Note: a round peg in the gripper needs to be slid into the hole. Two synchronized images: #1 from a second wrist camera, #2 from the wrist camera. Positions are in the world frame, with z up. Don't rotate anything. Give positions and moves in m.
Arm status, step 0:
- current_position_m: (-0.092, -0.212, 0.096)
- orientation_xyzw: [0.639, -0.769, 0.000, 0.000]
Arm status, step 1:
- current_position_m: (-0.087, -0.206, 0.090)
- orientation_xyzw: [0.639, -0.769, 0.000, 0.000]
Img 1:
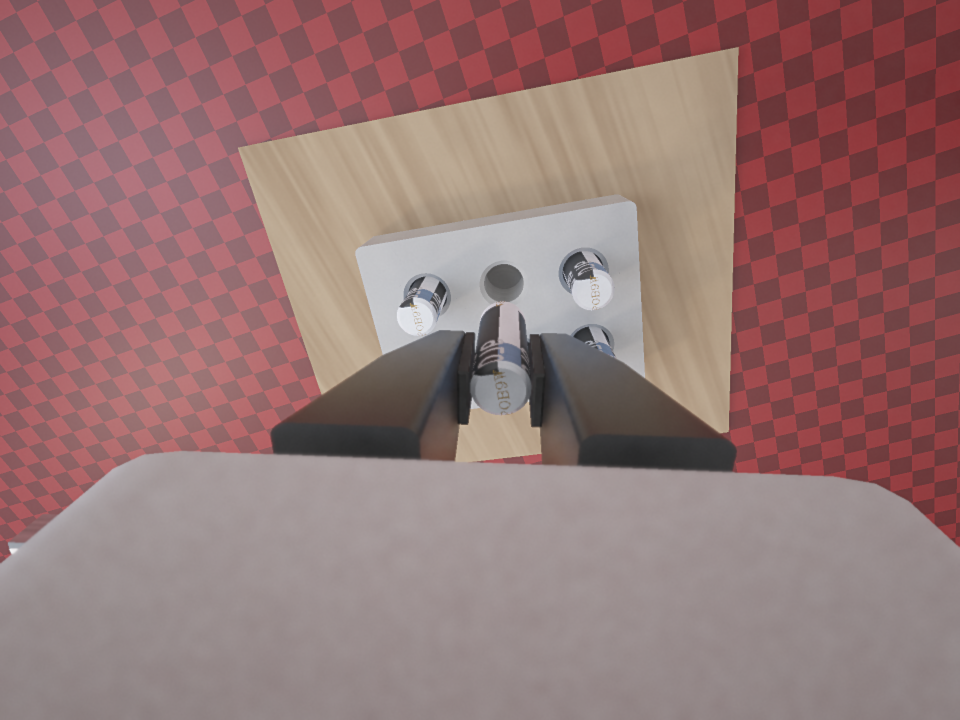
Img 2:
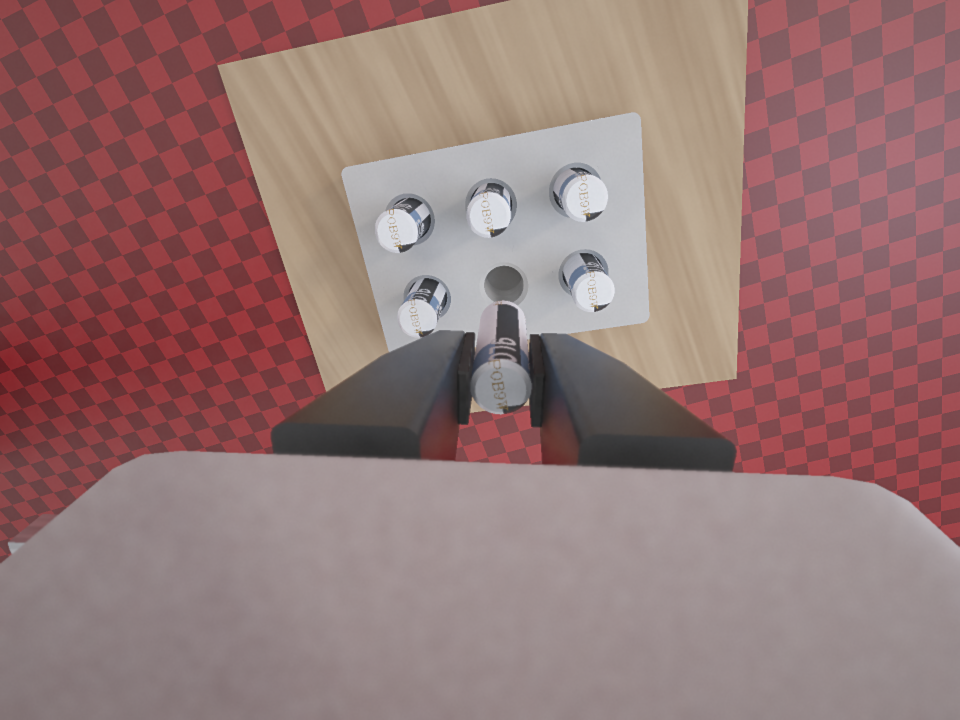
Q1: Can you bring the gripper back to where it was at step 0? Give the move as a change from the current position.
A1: (-0.005, -0.006, 0.006)

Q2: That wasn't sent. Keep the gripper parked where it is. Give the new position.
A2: (-0.087, -0.206, 0.090)
